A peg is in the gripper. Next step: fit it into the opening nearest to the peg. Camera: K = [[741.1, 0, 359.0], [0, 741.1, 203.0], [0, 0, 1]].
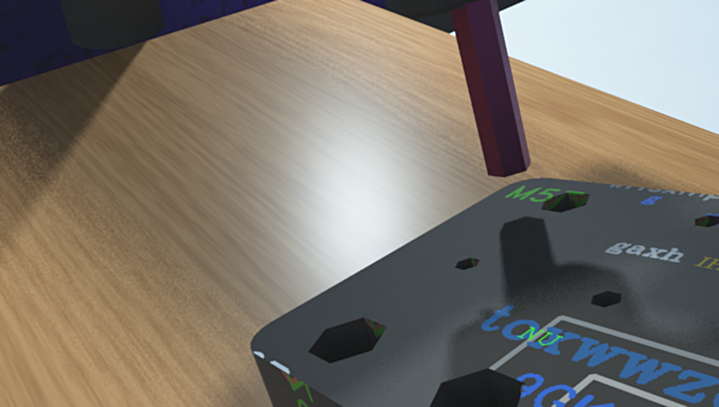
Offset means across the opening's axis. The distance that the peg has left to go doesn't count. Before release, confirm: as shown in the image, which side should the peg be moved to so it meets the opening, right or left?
Right
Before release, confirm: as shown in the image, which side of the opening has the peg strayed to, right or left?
Left
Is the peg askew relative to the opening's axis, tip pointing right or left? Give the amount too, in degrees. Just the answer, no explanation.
0°
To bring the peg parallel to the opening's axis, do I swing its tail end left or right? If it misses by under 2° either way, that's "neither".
neither
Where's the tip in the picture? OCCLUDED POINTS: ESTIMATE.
(509, 169)
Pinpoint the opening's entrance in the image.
(565, 201)
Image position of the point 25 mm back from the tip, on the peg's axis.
(492, 92)
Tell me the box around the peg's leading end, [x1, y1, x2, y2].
[488, 161, 530, 177]
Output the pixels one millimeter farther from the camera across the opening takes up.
1.2
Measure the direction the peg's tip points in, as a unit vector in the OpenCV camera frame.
[0.27, 0.91, 0.31]
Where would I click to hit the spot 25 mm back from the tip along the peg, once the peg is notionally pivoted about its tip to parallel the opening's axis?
(491, 92)
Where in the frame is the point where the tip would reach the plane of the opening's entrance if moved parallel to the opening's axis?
(519, 210)
